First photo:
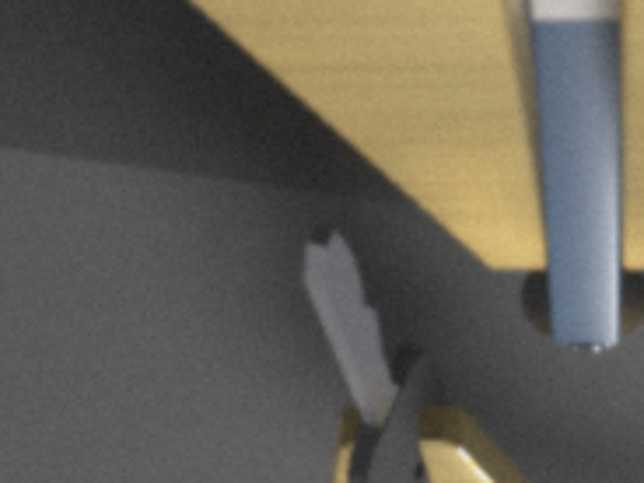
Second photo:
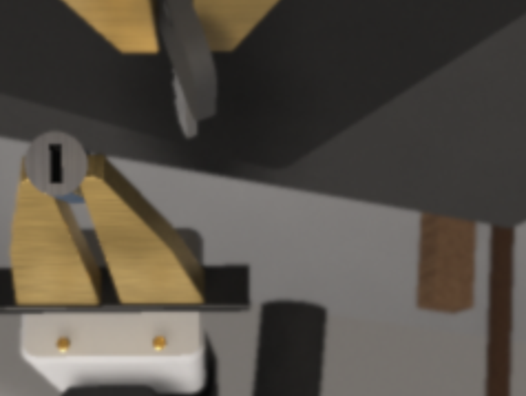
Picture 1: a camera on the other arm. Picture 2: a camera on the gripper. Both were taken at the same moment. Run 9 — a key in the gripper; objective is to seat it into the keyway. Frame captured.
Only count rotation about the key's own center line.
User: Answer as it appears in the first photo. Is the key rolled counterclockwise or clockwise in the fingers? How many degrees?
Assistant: clockwise, 20°
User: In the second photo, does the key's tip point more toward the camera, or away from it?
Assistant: away
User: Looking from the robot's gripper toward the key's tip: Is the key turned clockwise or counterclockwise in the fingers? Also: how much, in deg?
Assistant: counterclockwise, 20°
